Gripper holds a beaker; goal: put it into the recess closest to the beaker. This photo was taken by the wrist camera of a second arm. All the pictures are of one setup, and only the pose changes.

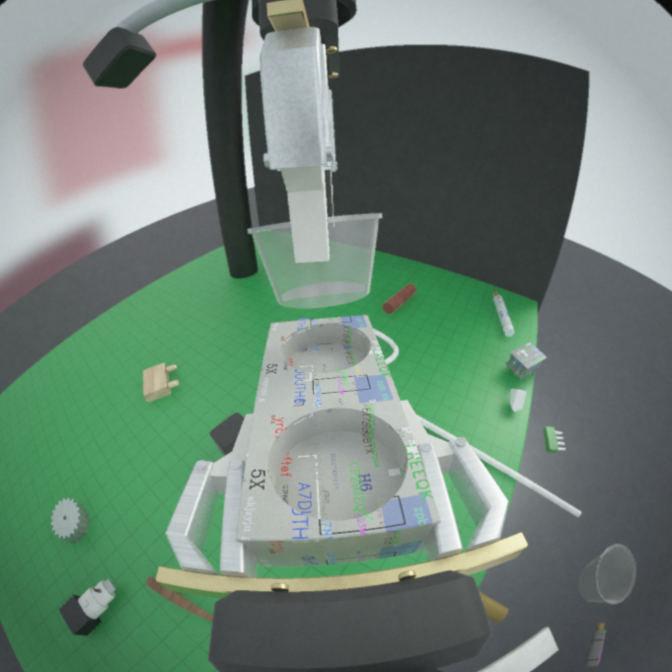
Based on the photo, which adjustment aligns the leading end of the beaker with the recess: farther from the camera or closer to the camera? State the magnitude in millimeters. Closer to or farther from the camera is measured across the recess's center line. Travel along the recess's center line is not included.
3 mm farther
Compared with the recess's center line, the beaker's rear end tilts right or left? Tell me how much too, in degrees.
2.5° left
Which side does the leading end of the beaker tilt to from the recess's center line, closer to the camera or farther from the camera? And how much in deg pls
8.1° closer
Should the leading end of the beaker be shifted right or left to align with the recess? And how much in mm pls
1 mm left
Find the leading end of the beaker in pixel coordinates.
(323,293)
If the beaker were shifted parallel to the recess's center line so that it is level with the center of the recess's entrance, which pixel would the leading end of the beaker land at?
(327,347)
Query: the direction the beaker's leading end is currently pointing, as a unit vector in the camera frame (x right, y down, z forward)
[0.11, 0.90, 0.41]

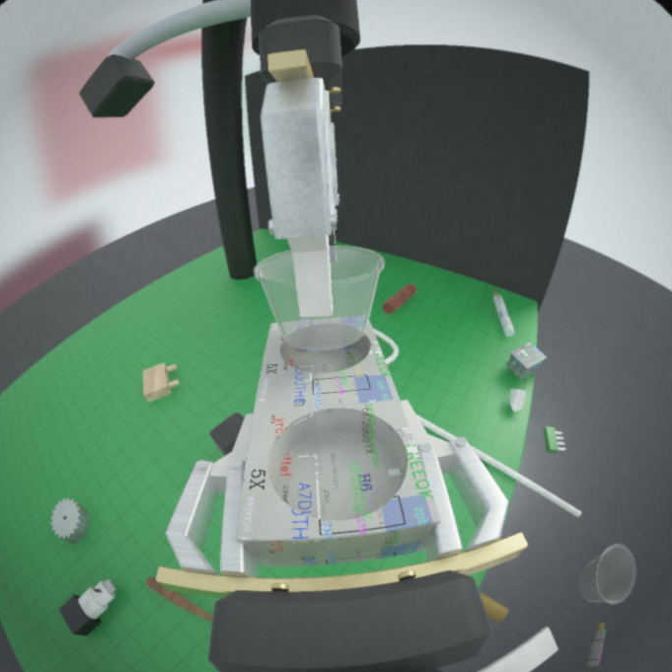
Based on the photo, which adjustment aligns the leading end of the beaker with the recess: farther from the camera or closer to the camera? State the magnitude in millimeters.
0 mm
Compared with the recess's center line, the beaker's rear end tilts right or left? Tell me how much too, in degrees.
0.0°
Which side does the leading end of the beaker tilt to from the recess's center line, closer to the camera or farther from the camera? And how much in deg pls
0.0°
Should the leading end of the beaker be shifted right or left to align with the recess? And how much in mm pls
0 mm
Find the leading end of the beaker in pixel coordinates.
(323,327)
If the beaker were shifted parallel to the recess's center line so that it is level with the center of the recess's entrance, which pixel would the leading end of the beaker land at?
(325,345)
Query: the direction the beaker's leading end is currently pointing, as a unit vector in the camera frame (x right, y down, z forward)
[0.06, 0.84, 0.54]

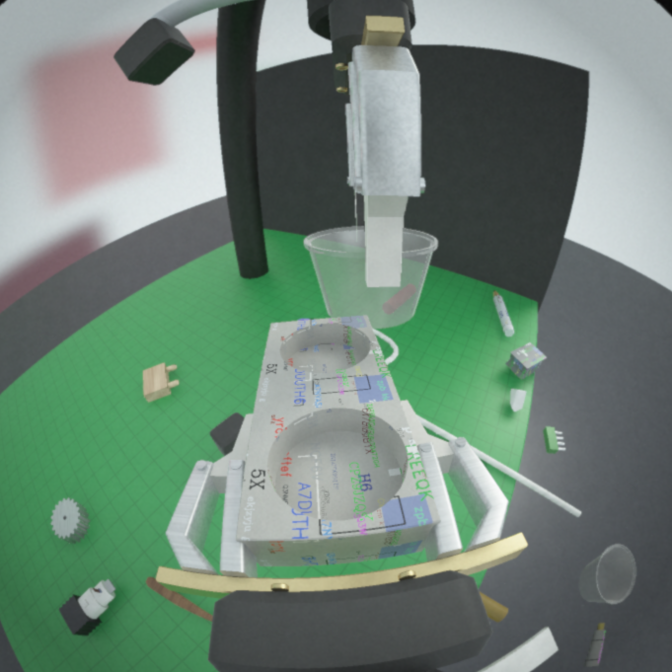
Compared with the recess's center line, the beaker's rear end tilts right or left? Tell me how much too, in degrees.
0.0°
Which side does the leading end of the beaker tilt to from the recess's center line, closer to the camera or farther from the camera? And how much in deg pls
0.0°
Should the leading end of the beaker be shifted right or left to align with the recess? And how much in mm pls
25 mm left
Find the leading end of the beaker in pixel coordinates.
(370,307)
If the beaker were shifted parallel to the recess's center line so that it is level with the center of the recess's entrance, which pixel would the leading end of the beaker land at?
(370,343)
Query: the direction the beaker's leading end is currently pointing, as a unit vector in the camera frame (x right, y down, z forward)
[0.06, 0.84, 0.54]

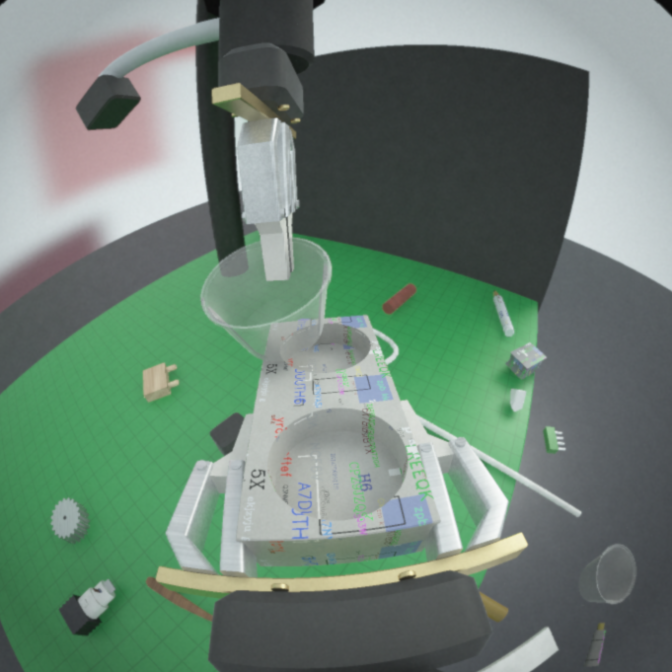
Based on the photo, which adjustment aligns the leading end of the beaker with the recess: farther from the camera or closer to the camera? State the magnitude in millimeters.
5 mm closer
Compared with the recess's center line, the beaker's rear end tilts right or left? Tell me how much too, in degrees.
6.7° left
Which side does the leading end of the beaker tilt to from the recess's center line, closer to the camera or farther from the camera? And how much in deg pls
20.5° farther
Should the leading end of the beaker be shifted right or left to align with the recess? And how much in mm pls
22 mm right
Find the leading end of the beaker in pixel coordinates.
(282,326)
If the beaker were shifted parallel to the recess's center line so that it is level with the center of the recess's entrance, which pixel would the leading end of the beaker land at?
(285,345)
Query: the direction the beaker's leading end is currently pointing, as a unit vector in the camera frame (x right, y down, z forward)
[0.12, 0.58, 0.80]

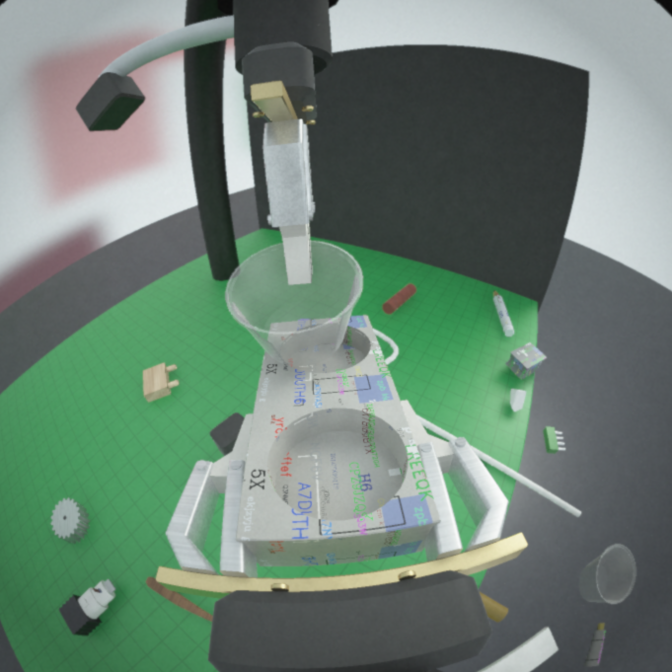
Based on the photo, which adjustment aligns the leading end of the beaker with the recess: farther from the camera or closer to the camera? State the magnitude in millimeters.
1 mm closer
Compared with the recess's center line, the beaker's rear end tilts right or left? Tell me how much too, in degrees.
2.1° left
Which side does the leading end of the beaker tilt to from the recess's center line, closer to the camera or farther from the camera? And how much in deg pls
21.5° farther
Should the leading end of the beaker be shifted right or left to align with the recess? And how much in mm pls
11 mm right
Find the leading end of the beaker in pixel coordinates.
(302,330)
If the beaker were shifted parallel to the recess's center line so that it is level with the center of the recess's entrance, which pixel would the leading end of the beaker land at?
(304,345)
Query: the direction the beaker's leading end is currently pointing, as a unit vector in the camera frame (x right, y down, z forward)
[0.05, 0.58, 0.81]

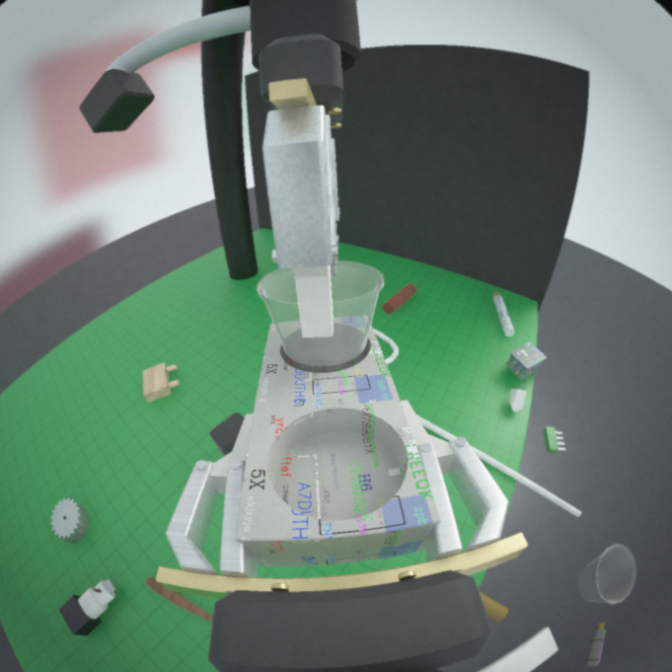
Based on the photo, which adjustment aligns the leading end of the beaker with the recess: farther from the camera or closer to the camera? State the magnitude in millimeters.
0 mm
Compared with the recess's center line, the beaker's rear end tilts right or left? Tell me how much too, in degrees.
0.1° right
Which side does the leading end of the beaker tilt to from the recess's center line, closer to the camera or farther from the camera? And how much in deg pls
0.1° closer
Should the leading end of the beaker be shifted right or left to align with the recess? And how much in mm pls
0 mm
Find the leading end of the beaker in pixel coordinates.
(324,341)
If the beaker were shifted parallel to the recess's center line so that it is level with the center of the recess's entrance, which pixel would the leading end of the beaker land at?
(324,345)
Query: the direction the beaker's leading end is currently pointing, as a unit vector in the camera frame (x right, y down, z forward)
[0.05, 0.84, 0.54]
